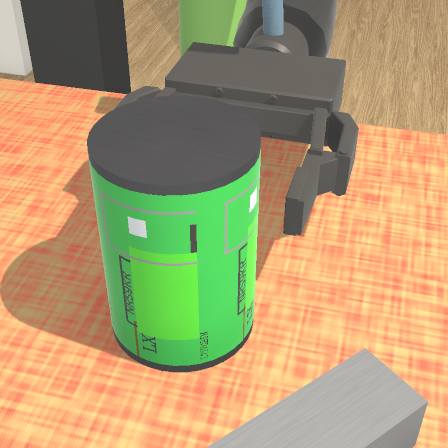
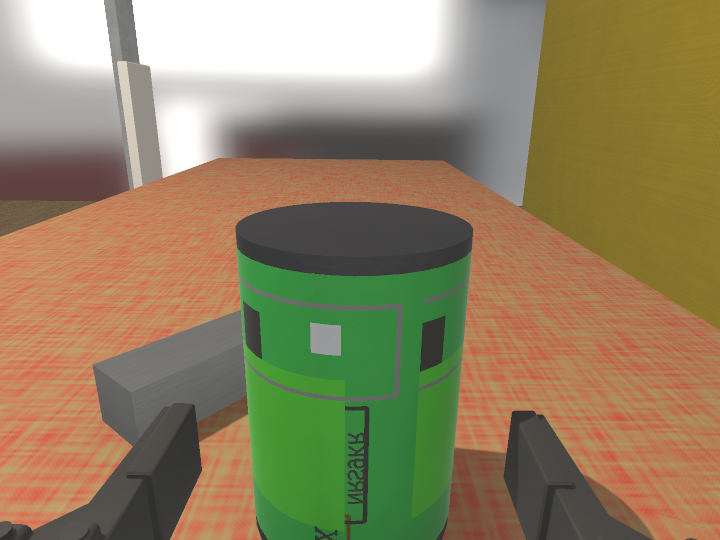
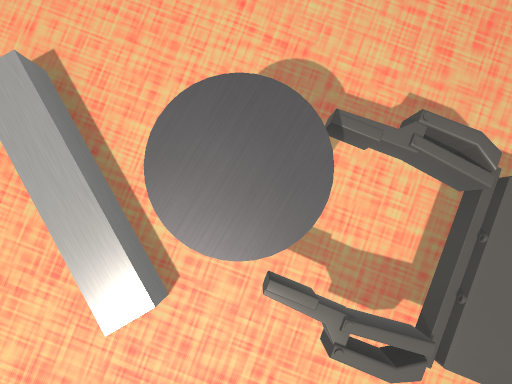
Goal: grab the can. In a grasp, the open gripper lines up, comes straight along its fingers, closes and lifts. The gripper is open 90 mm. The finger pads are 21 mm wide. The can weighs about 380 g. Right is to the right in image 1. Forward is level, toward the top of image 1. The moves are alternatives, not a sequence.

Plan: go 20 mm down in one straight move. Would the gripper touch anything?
No.

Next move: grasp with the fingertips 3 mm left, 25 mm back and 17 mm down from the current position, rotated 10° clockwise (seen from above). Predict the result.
It's held firmly, and lifts cleanly.

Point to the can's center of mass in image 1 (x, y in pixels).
(179, 236)
